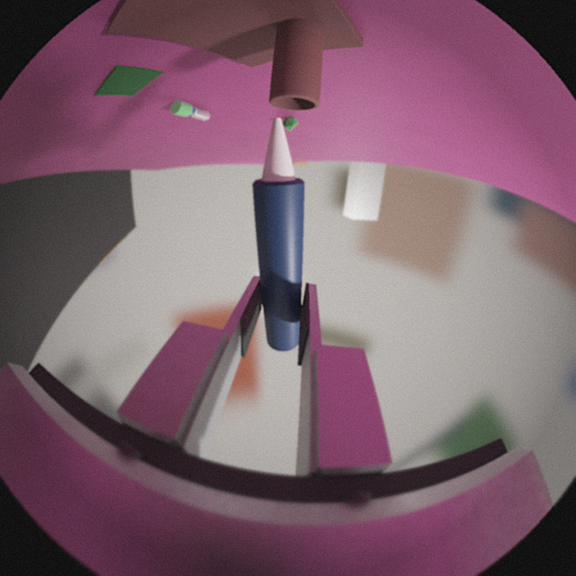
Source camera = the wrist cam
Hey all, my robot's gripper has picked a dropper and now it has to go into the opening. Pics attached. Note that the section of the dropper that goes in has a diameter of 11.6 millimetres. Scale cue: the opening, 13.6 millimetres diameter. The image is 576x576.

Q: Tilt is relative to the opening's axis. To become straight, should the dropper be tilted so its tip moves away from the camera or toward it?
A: It should be tilted so its tip moves away from the camera.
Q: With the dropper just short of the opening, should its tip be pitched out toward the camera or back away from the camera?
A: Back away from the camera
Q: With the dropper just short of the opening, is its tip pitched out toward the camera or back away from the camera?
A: Out toward the camera
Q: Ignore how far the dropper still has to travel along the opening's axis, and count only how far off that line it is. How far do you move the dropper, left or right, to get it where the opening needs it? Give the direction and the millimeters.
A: 5.0 mm right
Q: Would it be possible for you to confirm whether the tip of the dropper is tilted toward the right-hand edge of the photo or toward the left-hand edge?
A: It is tilted toward the left-hand edge.
